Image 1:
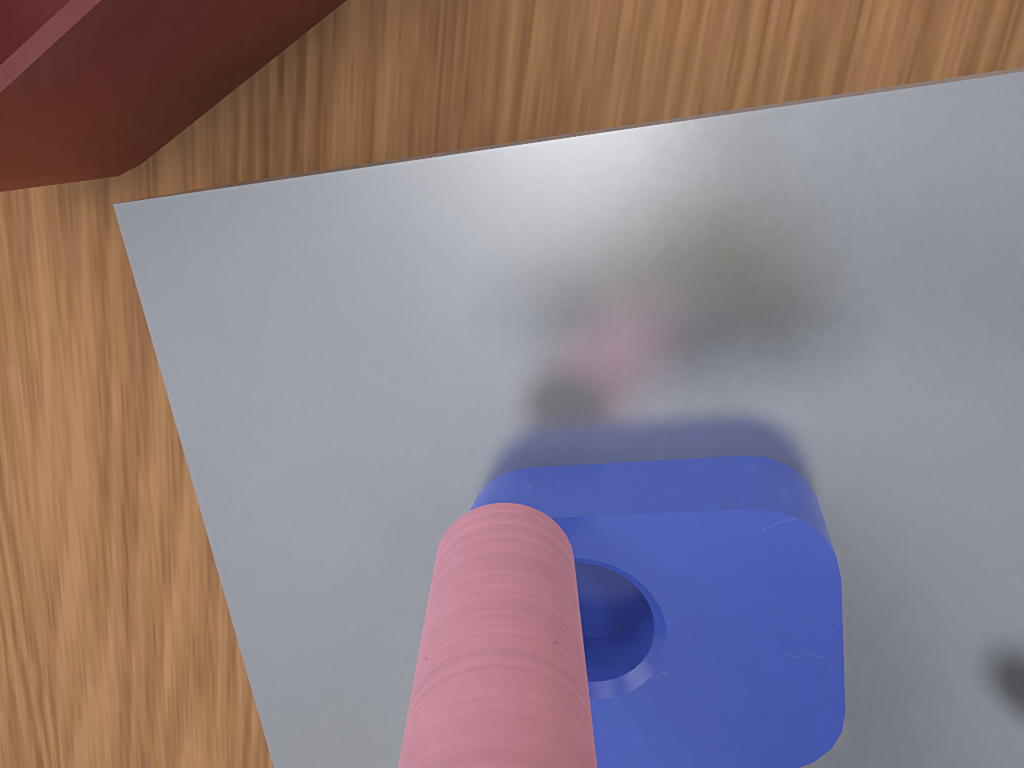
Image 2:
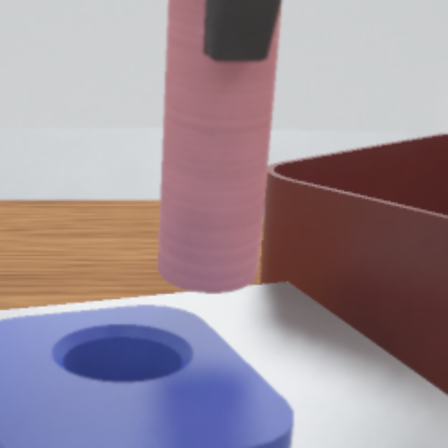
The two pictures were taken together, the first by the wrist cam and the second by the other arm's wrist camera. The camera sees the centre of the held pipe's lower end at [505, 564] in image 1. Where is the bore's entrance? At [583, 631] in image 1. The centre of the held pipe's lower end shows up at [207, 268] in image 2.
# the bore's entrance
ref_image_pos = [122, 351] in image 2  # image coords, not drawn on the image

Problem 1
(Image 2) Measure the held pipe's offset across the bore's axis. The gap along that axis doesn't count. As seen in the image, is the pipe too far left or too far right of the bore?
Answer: Too far right

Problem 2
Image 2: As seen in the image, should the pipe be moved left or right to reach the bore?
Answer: Left

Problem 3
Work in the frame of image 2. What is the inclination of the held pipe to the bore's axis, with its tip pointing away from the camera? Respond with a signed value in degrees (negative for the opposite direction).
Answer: 11

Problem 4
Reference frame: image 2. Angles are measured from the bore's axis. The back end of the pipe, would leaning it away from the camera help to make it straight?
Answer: Yes

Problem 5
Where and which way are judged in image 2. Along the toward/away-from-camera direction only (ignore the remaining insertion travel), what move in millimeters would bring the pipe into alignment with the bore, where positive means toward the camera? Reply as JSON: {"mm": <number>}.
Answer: {"mm": 13.8}

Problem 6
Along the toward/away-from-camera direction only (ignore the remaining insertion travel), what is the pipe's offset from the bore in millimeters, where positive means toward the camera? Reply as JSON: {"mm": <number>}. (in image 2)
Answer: {"mm": -13.8}

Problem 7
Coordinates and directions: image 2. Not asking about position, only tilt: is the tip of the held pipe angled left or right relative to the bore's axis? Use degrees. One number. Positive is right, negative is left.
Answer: -1

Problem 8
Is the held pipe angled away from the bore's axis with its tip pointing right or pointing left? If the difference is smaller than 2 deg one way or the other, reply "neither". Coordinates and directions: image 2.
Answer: neither
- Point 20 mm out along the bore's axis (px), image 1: [566, 714]
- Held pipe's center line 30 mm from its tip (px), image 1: [500, 710]
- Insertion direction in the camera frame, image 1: [0.19, -0.32, 0.93]
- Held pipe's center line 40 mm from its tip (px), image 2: [220, 74]
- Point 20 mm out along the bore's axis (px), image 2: [122, 250]
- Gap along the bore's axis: 12.3 mm
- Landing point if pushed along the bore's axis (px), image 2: [205, 325]
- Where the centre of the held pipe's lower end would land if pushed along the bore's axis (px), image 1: [520, 524]
